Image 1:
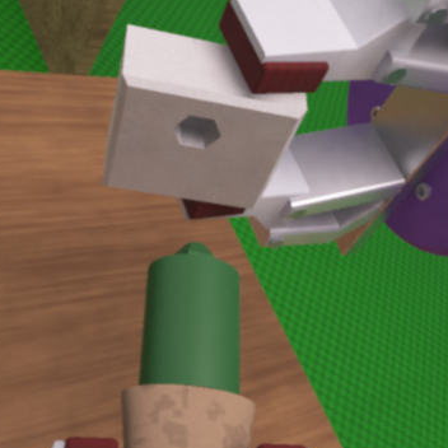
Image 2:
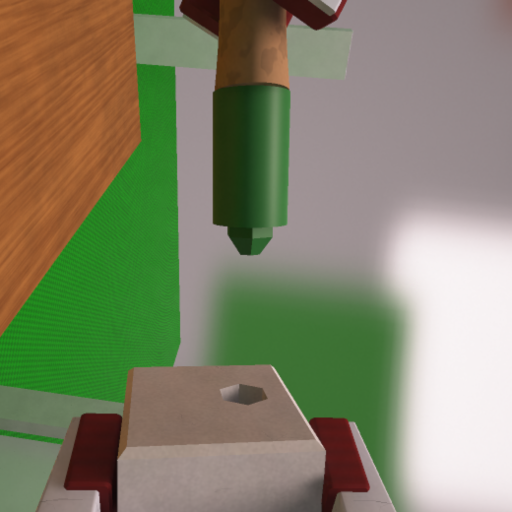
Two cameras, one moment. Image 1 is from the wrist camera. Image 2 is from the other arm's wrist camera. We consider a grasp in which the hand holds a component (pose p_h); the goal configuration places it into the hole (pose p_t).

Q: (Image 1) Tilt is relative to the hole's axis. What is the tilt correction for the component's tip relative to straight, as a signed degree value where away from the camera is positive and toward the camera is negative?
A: +2°
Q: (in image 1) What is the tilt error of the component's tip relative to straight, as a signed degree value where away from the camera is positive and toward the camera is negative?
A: -2°
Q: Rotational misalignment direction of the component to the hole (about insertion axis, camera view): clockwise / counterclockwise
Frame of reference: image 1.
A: clockwise
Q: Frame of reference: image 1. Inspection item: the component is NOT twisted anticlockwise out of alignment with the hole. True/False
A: True
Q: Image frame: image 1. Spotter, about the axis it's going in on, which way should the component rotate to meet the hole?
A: Counterclockwise
